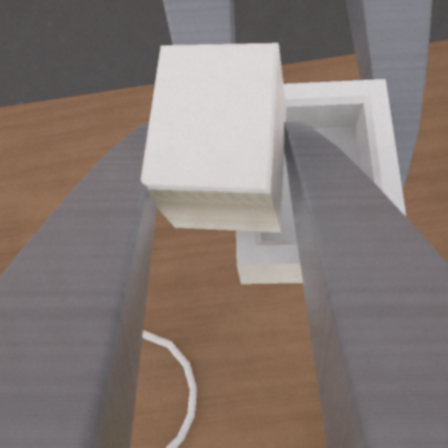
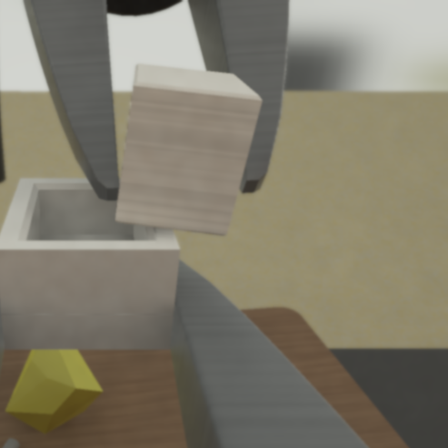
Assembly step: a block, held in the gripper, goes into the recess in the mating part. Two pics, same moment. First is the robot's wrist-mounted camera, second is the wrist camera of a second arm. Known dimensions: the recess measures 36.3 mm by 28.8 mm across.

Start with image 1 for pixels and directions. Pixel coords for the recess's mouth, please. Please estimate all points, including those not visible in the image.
[315, 166]

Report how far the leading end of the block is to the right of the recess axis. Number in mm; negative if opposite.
-20.8

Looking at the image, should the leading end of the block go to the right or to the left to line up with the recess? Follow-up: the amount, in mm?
Right, 20.8 mm

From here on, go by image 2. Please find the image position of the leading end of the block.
[167, 203]

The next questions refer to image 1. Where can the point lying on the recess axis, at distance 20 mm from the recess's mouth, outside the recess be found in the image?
[323, 135]

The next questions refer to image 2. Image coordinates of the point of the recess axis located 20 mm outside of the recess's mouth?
[87, 131]

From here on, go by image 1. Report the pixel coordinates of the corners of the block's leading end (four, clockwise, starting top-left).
[192, 109], [283, 110], [278, 230], [178, 225]

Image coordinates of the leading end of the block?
[232, 166]

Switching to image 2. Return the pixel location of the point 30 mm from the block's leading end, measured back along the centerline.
[189, 82]

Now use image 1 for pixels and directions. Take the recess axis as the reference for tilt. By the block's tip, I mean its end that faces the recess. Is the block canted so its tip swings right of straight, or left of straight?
Right

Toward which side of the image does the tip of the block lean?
Right

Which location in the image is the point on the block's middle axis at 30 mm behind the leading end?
[211, 114]

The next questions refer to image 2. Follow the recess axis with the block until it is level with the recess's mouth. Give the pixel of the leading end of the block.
[166, 208]

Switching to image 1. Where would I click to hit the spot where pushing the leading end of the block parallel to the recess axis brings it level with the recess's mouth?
[232, 168]

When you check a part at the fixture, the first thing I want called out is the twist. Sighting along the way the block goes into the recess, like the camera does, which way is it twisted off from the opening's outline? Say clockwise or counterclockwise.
clockwise

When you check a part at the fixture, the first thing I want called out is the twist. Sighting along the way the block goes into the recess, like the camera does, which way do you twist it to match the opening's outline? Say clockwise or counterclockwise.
counterclockwise

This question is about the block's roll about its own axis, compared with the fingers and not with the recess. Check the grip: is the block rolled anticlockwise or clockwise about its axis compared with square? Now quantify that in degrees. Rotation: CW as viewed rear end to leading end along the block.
Clockwise, 6 degrees

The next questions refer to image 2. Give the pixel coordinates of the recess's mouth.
[87, 207]
